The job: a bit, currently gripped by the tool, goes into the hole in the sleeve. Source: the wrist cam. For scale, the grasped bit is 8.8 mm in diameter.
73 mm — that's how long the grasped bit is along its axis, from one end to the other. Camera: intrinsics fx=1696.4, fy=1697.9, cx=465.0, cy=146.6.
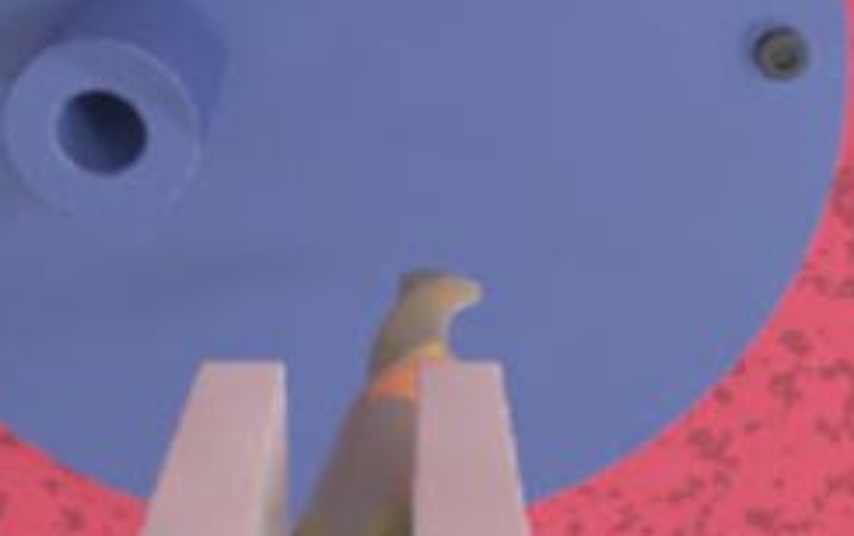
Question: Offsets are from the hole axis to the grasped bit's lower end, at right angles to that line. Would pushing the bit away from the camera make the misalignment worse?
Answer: Yes
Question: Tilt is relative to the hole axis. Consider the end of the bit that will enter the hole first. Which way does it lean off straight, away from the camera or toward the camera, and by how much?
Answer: Away from the camera, 8°
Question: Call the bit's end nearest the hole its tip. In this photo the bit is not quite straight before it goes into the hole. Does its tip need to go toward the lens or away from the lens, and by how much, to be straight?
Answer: Toward the lens, 8°
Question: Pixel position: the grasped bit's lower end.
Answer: [440, 287]
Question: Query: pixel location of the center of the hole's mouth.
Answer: [99, 133]
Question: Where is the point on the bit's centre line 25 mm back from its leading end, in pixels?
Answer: [411, 372]
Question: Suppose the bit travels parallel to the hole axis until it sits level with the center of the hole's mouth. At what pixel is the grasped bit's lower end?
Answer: [440, 276]
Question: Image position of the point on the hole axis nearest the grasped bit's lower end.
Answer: [94, 143]
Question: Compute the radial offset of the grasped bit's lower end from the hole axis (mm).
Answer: 39
